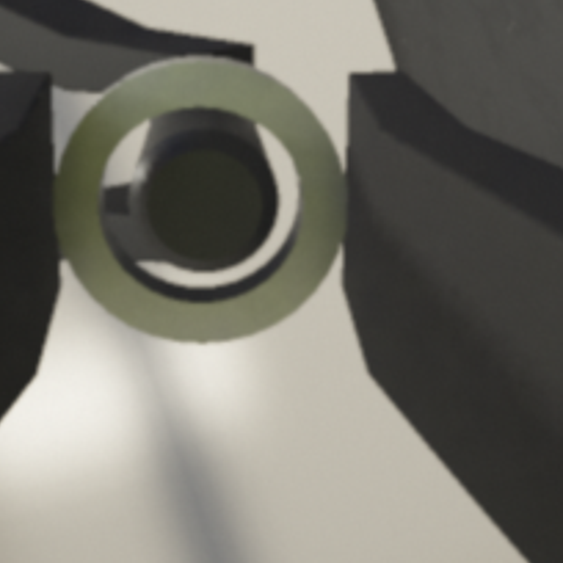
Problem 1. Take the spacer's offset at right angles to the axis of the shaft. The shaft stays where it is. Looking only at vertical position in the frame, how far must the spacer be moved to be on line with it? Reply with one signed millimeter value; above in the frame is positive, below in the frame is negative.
-1 mm
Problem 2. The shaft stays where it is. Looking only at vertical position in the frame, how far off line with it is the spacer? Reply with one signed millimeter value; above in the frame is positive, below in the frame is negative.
+1 mm
